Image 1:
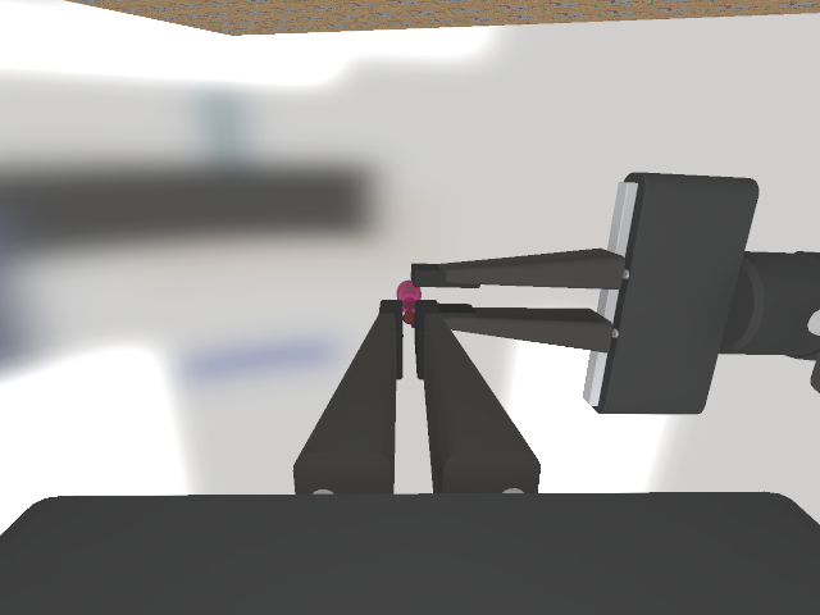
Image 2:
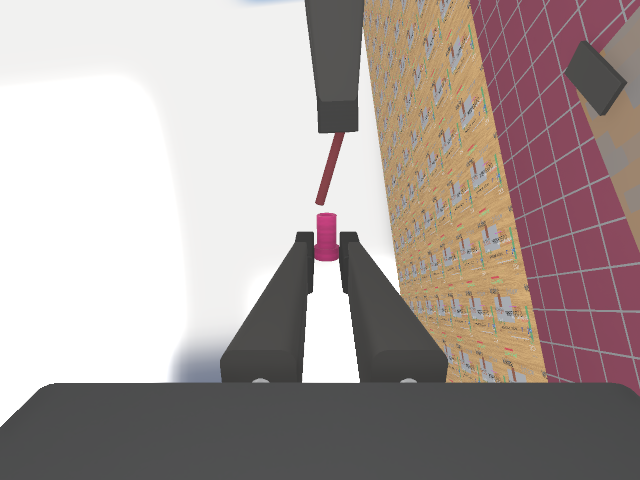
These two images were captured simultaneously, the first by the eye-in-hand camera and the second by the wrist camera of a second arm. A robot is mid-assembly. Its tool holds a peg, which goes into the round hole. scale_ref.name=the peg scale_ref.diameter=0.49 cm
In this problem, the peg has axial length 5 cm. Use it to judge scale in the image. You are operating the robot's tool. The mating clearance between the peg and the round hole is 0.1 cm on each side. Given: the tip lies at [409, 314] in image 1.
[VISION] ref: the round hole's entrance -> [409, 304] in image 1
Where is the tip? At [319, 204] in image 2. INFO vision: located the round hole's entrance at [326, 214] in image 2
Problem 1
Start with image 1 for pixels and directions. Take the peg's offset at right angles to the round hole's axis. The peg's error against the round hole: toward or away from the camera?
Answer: Away
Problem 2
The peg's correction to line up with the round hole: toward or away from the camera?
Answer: Toward
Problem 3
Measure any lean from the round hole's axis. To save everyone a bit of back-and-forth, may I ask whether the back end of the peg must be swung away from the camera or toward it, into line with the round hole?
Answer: Away
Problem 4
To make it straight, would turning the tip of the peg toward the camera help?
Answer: Yes
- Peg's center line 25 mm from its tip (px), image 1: [409, 316]
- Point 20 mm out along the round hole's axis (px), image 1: [410, 316]
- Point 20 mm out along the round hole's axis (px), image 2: [326, 176]
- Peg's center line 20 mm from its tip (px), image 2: [329, 167]
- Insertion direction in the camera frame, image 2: [0.00, 0.96, 0.27]
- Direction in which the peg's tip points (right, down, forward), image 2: [-0.28, 0.93, 0.23]
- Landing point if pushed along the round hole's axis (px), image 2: [319, 214]
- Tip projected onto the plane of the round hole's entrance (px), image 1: [409, 311]
